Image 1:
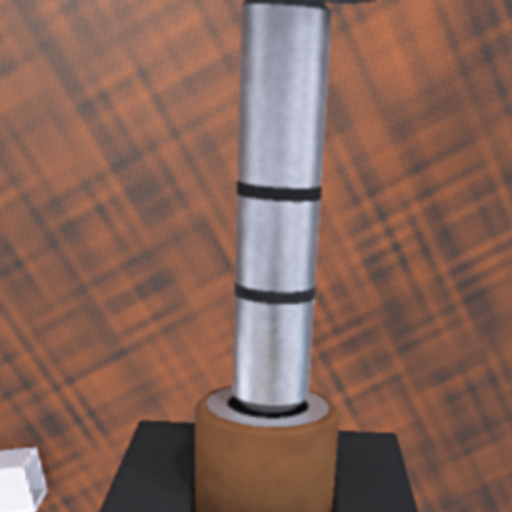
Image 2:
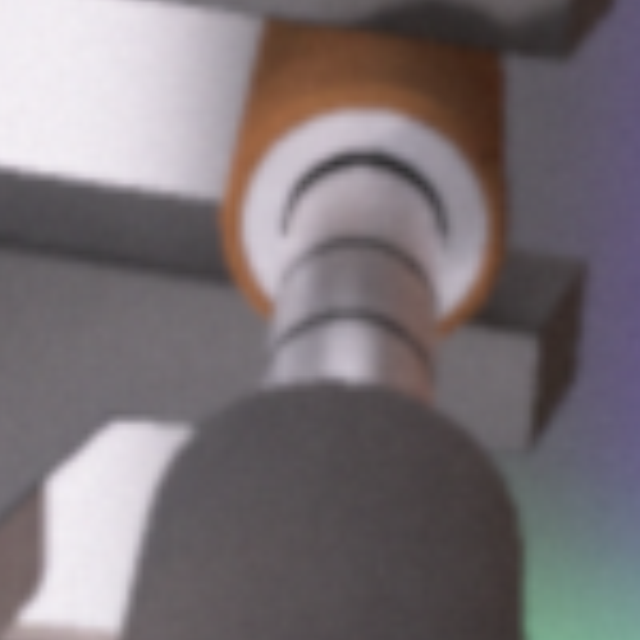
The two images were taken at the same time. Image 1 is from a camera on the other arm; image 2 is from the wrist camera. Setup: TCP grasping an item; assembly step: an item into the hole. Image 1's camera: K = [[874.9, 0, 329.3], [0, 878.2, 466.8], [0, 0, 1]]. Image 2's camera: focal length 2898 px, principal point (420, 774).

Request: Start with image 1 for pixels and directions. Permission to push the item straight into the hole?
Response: Yes. It's lined up and straight, so guide it straight in.
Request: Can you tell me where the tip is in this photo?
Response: (270, 402)
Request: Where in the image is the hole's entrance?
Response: (268, 404)
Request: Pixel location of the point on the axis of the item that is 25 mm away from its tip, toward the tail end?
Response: (284, 72)
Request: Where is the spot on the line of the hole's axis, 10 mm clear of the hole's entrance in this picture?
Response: (273, 284)
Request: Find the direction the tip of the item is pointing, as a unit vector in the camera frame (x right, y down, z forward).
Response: [-0.07, 0.91, 0.40]
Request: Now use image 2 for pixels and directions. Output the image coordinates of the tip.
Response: (364, 233)
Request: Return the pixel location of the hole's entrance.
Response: (364, 228)
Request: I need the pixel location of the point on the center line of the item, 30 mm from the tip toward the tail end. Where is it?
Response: (333, 555)
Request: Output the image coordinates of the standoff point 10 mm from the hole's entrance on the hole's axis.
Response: (356, 319)
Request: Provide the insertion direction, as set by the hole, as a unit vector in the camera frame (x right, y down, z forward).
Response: [0.02, -0.51, 0.86]
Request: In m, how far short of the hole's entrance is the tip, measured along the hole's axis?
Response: 0.000 m
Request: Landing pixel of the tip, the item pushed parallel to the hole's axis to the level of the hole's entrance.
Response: (364, 232)
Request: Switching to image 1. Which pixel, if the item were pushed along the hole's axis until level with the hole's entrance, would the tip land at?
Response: (270, 404)
